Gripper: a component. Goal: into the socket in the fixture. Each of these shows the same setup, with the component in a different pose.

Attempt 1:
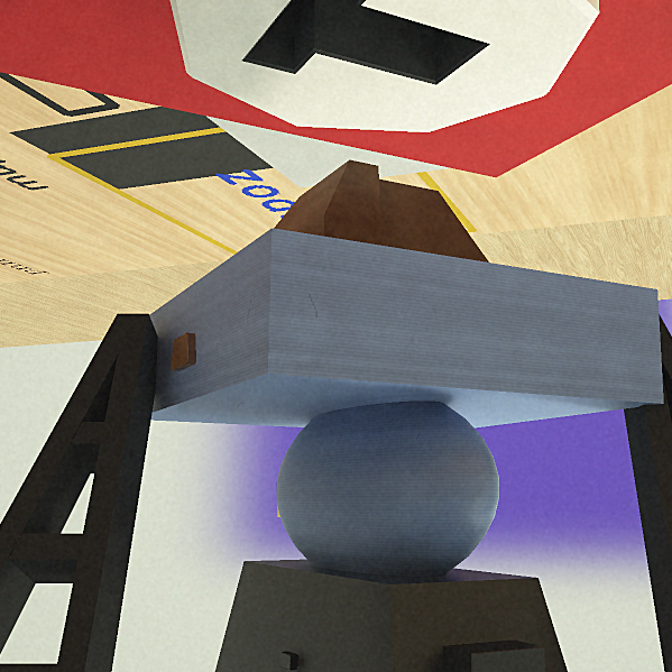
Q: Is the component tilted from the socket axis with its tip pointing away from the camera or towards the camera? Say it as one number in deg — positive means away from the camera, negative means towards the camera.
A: 0

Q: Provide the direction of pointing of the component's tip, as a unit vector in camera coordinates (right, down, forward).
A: [0.00, -0.98, 0.18]

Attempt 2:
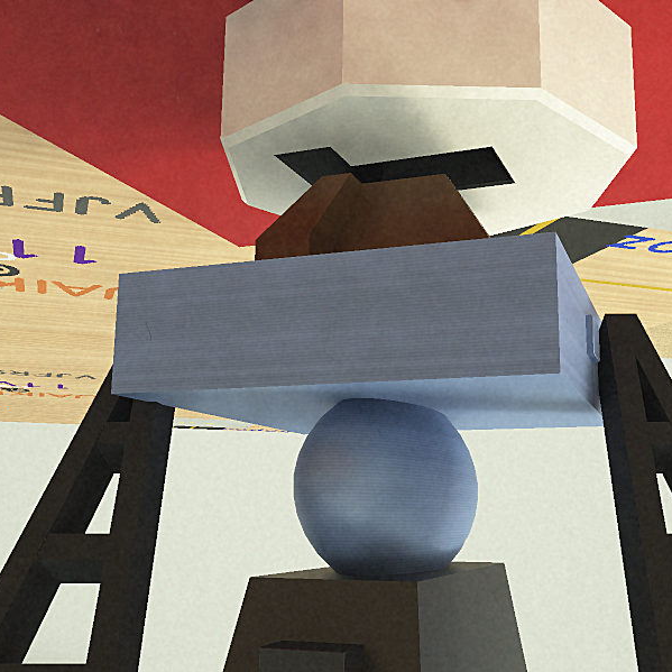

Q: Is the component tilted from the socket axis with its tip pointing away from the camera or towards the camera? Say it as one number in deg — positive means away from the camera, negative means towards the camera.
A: 0

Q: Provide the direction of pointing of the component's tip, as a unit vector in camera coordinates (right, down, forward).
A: [0.00, -0.98, 0.20]

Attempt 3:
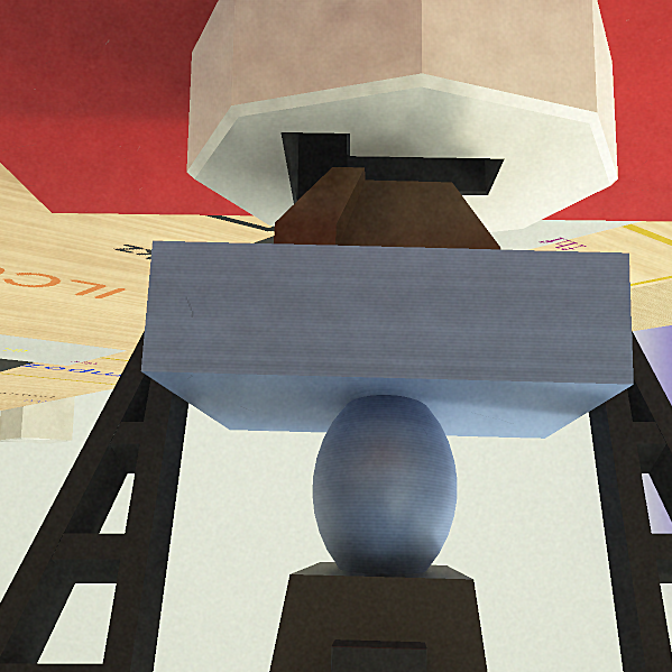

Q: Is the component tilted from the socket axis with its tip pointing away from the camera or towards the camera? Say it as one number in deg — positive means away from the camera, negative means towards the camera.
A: 2

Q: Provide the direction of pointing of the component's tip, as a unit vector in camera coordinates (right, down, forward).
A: [0.03, -0.98, 0.22]

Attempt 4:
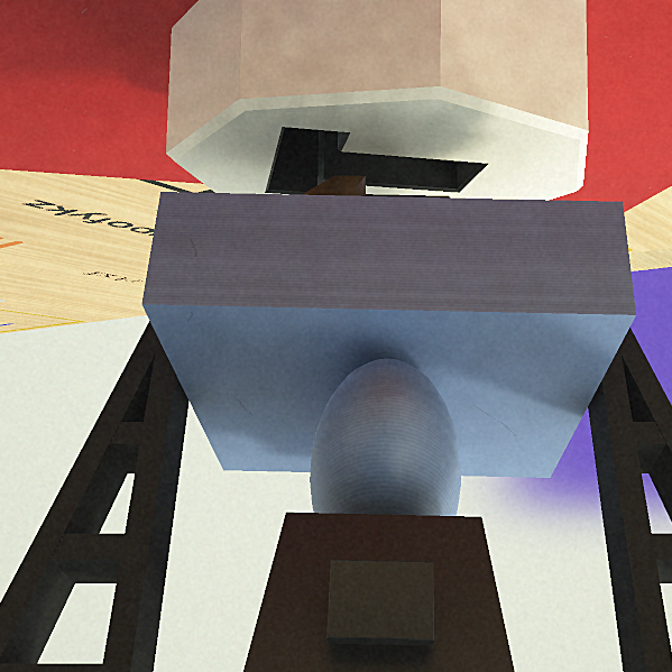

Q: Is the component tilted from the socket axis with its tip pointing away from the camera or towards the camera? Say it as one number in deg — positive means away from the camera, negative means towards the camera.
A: 20

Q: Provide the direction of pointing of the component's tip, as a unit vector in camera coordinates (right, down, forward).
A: [0.02, -0.89, 0.46]

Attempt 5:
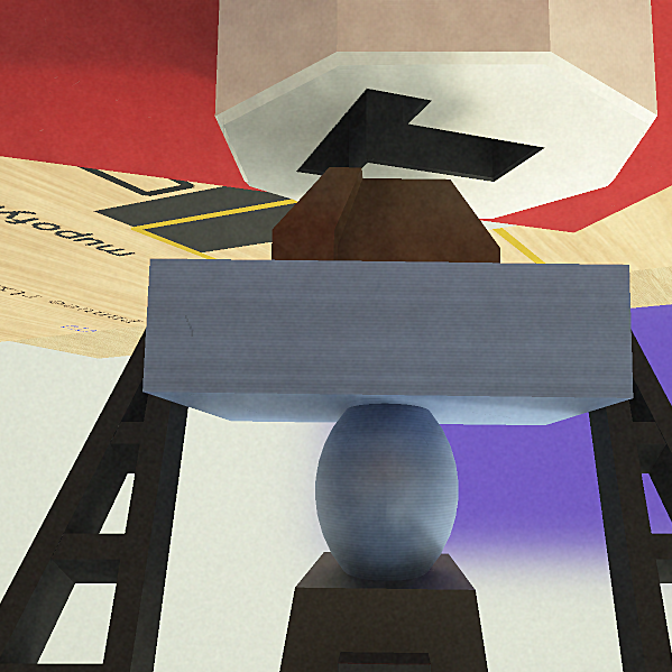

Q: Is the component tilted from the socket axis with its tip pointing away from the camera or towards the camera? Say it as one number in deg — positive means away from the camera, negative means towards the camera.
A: -2

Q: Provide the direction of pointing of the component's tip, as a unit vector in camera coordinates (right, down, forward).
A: [0.01, -0.99, 0.15]

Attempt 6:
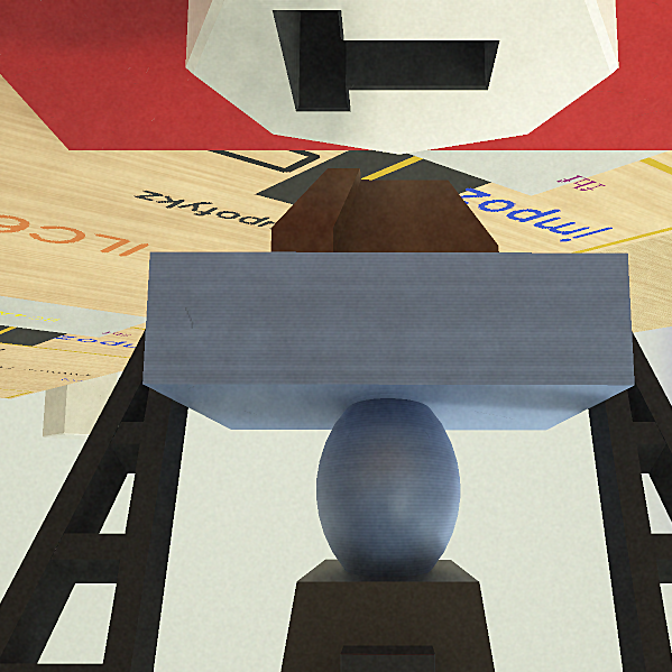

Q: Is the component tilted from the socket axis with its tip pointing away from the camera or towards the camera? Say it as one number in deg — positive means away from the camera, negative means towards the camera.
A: 0

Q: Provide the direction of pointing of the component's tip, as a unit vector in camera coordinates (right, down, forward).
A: [0.00, -0.98, 0.19]

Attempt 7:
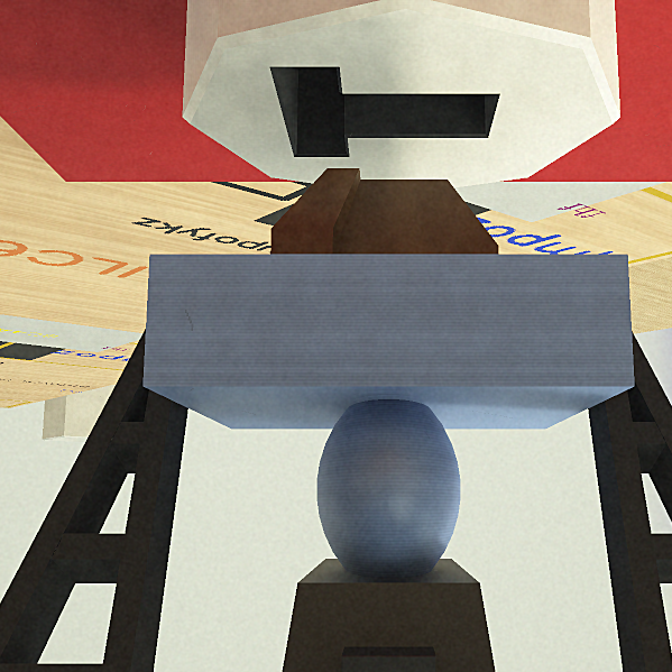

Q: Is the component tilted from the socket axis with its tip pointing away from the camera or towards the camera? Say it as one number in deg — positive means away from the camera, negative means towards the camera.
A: 0

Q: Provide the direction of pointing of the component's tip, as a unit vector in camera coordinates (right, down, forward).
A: [0.00, -0.98, 0.18]

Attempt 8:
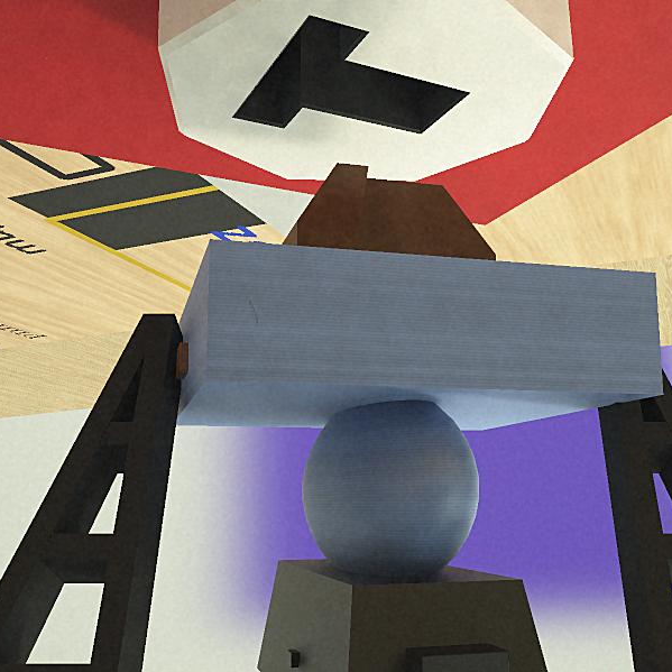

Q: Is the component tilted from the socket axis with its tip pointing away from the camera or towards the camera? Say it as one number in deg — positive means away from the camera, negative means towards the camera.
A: -4

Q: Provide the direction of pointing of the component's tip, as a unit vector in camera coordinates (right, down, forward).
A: [-0.01, -0.98, 0.18]
